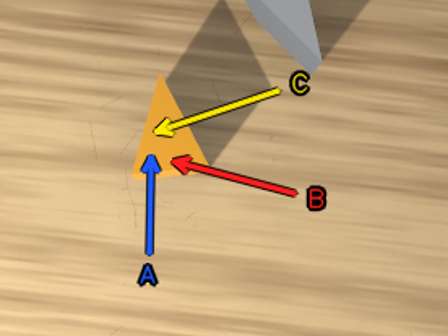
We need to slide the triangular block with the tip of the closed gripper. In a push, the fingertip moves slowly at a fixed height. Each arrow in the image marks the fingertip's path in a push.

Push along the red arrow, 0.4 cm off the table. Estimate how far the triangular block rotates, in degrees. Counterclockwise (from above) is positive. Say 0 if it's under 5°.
-30
